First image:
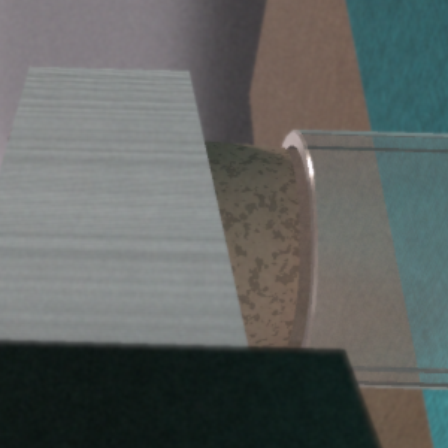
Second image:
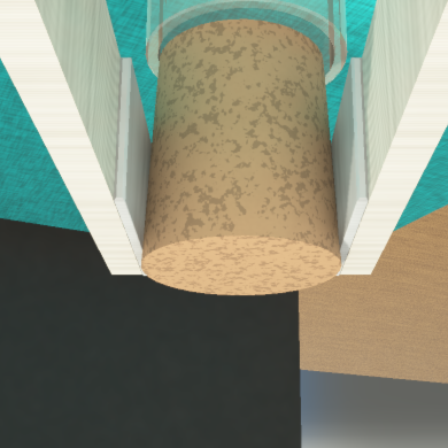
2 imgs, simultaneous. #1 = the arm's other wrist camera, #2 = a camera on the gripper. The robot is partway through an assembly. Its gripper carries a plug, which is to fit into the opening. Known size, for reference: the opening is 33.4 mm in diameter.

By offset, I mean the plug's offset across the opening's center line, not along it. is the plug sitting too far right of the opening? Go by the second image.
no
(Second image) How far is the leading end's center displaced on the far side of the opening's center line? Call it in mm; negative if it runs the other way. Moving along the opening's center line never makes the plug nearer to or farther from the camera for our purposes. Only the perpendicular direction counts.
0.0
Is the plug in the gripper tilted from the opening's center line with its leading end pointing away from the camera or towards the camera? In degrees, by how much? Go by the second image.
0°
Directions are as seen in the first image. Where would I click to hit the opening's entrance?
[287, 256]
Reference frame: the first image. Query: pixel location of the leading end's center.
[279, 250]
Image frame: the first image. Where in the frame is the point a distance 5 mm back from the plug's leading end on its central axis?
[245, 249]
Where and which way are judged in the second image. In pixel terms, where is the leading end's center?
[241, 66]
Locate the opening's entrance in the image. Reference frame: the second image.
[246, 60]
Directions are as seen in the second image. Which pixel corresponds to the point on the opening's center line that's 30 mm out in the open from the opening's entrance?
[246, 208]
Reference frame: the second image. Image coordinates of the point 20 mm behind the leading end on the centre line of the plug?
[241, 163]
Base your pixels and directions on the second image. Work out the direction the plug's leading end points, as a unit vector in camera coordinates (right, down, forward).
[0.00, -0.96, 0.29]
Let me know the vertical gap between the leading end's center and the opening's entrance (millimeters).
1.4
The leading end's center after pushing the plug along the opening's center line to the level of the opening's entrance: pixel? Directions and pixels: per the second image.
[241, 60]
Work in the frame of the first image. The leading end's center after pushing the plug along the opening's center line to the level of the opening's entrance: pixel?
[288, 250]
